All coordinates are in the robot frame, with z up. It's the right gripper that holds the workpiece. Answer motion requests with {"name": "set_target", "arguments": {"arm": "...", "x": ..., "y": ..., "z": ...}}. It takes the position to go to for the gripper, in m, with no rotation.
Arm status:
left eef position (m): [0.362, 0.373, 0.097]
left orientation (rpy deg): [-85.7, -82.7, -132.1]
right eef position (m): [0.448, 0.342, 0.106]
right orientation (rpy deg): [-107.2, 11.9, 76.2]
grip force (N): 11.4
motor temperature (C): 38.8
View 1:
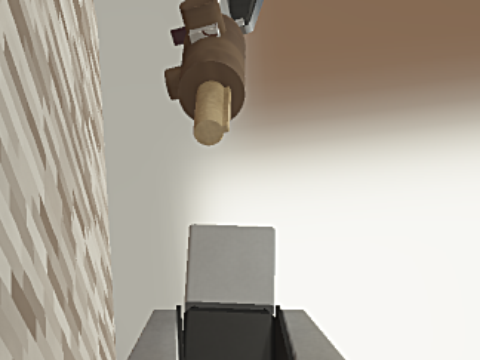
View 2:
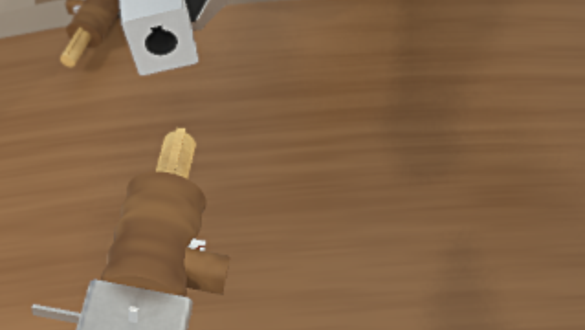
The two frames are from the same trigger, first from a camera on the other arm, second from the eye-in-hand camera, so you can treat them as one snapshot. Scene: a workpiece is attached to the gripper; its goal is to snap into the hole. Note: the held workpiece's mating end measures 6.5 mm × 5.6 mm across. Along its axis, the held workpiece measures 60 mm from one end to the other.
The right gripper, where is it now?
[0.448, 0.342, 0.106]
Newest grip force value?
11.4 N
